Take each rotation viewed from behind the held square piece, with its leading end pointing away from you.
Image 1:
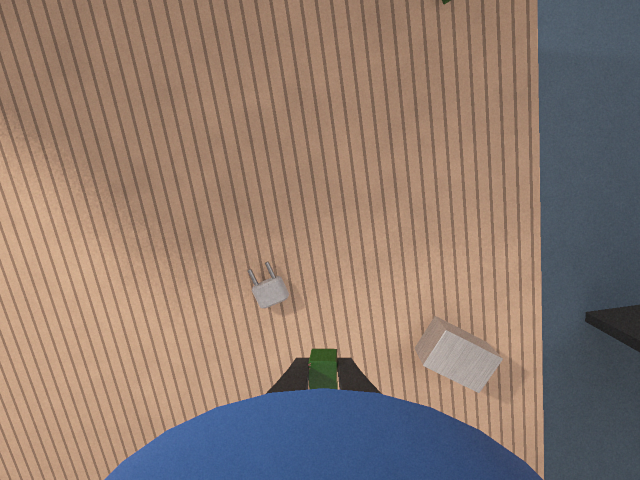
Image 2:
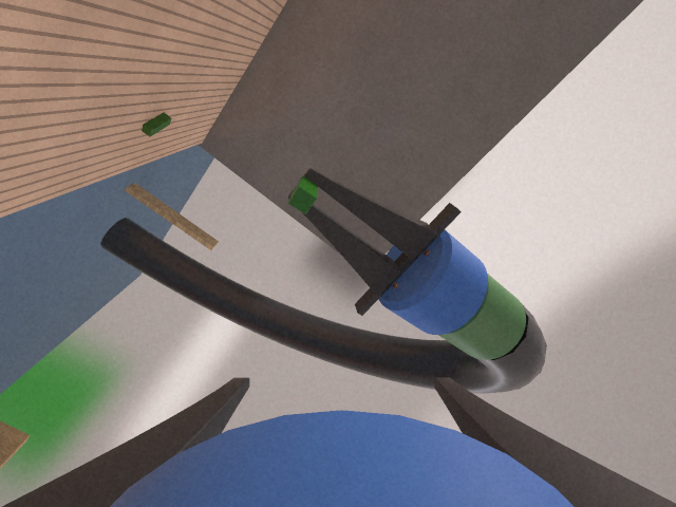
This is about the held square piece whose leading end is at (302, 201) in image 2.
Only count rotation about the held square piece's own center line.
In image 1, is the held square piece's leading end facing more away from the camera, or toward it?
Away
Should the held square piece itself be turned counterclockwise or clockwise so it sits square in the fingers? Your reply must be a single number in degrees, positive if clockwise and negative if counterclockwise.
-4.0
